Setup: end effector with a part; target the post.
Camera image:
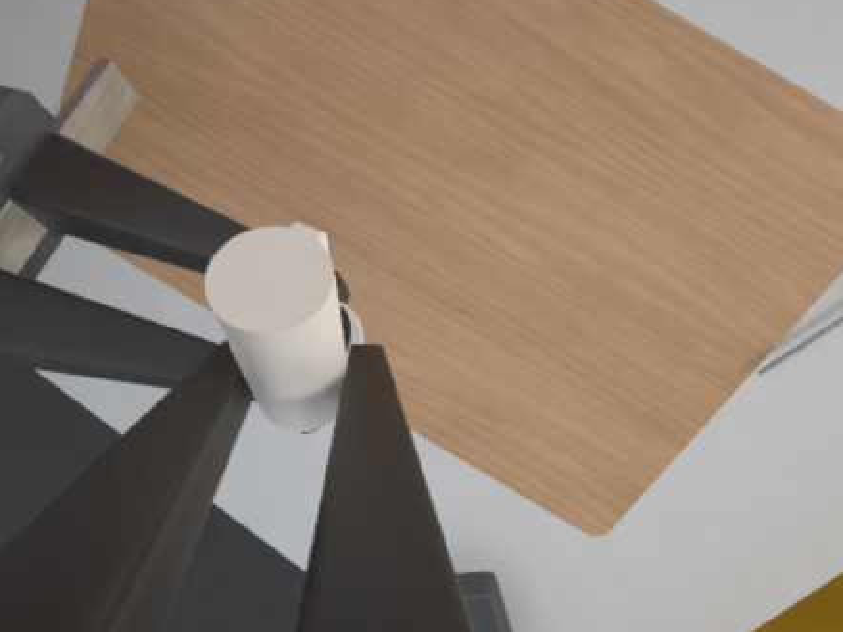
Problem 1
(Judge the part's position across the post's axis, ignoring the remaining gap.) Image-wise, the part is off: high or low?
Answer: Low
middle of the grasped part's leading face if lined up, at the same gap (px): x=325, y=316
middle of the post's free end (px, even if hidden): x=325, y=320
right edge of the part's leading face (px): x=349, y=388
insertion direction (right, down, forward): [-0.20, 0.28, 0.94]
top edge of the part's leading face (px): x=307, y=348
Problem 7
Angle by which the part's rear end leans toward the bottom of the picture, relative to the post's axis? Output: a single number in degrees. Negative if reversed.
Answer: -12.2
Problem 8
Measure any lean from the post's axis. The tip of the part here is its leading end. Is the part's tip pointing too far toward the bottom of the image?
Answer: Yes
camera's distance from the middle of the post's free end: 13.4 cm
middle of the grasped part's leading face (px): x=303, y=389
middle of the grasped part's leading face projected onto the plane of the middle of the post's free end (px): x=303, y=391
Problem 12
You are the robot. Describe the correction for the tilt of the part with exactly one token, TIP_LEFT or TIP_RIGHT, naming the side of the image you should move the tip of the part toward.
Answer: TIP_LEFT
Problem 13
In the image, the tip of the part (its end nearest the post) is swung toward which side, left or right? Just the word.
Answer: right
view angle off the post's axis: 17.6 deg
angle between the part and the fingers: 54.7 deg
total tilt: 15.5 deg
